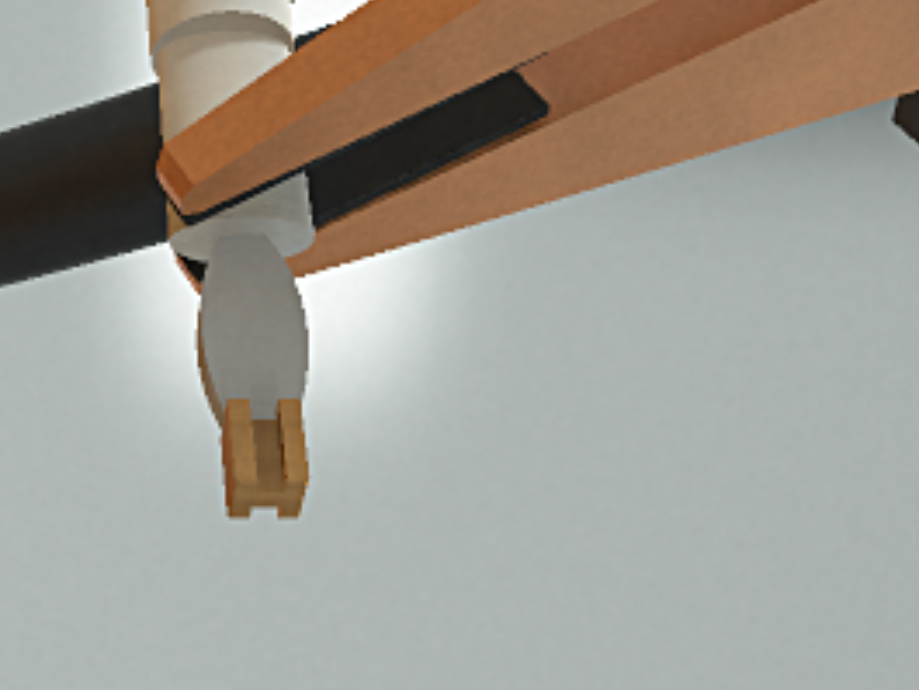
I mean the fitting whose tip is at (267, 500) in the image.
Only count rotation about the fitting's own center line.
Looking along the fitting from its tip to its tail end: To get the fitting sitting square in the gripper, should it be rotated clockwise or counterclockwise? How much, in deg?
counterclockwise, 12°
